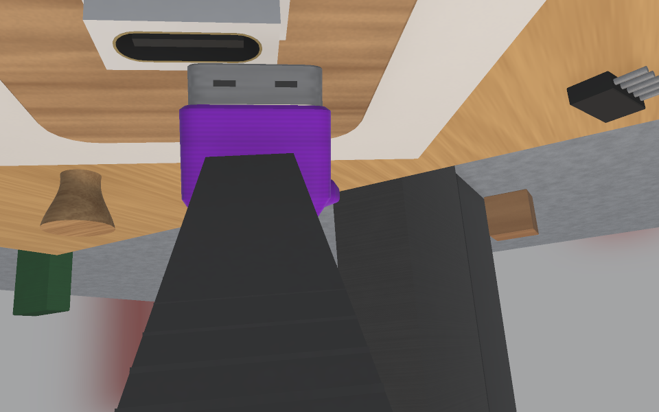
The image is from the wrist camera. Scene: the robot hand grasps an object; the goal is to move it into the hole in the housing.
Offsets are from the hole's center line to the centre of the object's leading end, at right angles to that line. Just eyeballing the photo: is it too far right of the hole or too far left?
It's too far right.
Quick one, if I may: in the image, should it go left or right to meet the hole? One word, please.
left
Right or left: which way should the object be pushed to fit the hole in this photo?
It should be pushed to the left.
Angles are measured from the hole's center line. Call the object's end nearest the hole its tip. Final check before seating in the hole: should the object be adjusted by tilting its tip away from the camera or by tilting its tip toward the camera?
It should be adjusted by tilting its tip 22° away from the camera.
